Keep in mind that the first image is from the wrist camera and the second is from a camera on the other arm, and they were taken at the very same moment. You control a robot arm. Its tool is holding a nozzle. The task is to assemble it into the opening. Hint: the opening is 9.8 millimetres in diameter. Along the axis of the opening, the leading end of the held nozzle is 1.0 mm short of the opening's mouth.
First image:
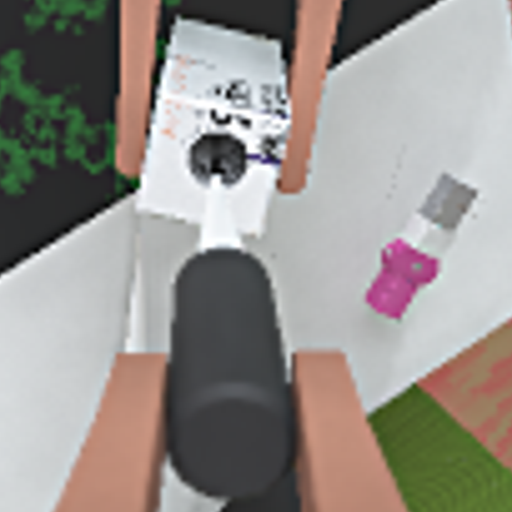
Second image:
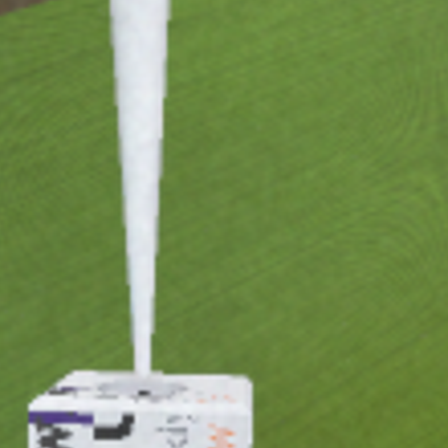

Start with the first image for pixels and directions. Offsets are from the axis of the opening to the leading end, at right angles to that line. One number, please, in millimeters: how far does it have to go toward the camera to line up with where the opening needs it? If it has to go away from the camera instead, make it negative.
+2.9 mm

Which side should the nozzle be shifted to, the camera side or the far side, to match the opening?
The camera side, 2.9 mm.

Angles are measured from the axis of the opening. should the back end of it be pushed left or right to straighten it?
left

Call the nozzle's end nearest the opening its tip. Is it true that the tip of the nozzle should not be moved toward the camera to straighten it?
No

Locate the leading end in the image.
x=215, y=179

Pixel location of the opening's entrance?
x=218, y=160

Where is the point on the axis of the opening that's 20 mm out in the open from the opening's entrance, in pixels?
x=216, y=202

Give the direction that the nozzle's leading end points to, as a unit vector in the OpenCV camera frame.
[-0.03, -0.43, 0.90]

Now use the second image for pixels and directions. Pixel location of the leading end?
x=142, y=374

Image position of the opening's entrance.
x=141, y=387

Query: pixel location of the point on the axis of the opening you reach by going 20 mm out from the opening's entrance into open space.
x=144, y=186

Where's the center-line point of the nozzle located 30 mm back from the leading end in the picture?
x=139, y=67

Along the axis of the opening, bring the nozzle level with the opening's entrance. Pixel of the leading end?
x=142, y=383

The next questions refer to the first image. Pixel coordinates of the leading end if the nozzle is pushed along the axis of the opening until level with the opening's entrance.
x=215, y=177
